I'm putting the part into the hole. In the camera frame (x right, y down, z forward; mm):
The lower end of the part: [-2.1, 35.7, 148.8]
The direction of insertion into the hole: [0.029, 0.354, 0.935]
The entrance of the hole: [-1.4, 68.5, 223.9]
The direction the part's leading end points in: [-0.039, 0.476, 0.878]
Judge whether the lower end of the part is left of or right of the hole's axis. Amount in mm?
1.7 mm right
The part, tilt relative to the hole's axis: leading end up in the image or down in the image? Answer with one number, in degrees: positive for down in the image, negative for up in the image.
+8
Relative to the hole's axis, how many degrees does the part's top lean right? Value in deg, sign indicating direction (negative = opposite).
+4
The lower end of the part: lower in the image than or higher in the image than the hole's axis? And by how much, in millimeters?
4.1 mm higher
